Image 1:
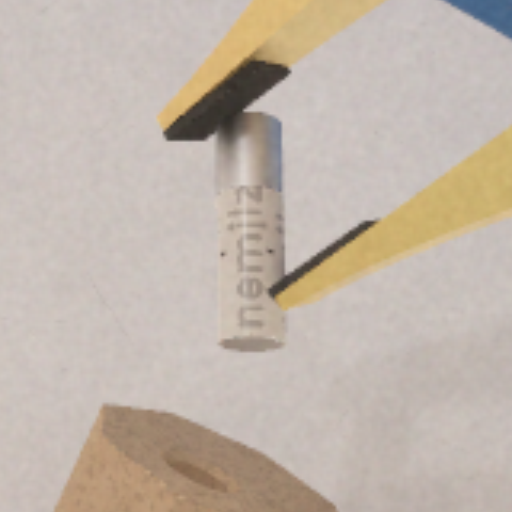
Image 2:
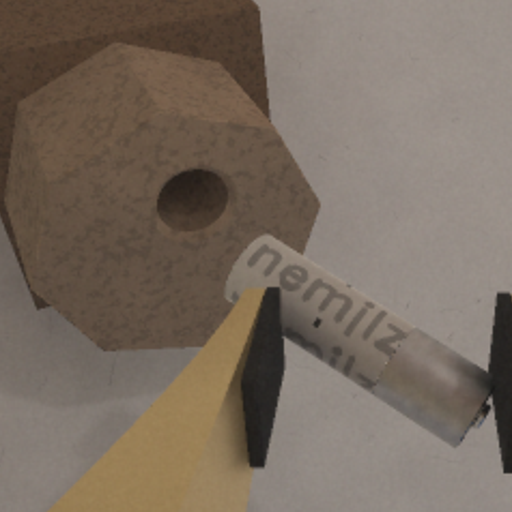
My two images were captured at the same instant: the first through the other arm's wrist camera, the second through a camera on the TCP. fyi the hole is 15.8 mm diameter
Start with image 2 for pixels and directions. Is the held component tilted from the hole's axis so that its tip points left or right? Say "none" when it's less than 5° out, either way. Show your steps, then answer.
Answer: Tip at (247, 266)
50 mm back along its center line: (478, 414)
If it were straight, that would be at (373, 464)
The difference has a component of 126.4 px right
At about 6.31 px/mm, that's 126.4 / 6.31 = 20.0 mm
Its rear end leans asin(20.0 / 50) = 24° that way, so its tip points left
Answer: left
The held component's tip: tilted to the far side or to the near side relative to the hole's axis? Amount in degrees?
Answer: near side, 27°
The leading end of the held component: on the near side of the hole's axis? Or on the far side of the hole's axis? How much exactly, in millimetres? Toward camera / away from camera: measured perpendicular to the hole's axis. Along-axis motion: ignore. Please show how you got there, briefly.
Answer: Image 2: tip at (247, 266), hole at (195, 205)
Image 1: tip at (252, 345), hole at (199, 470)
Let g be the gap along the axis, d the offset away from image 2's camera, and s the offset to the right in image 2
s ≈ 2.3 mm
In image 2 it looks 14.3 mm out along the axis: 0.59 g + 0.81 d - 0.01 s = 14.3
In image 1 it looks 28.4 mm out along the axis: 0.96 g + 0.27 d - 0.03 s = 28.4
Solving: g = 31.0 mm, d = -4.9 mm
Answer: near side, 4.9 mm
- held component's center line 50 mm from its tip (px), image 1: (248, 123)
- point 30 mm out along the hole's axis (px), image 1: (260, 349)
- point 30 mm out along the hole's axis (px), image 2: (245, 285)
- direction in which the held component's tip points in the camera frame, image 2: [-0.84, -0.52, 0.17]
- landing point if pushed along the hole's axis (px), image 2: (195, 184)
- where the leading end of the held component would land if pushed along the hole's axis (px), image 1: (189, 472)
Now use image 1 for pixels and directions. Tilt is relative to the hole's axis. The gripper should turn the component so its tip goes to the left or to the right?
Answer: So the tip goes to the left.
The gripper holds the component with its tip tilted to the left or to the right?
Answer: The tip is tilted to the right.
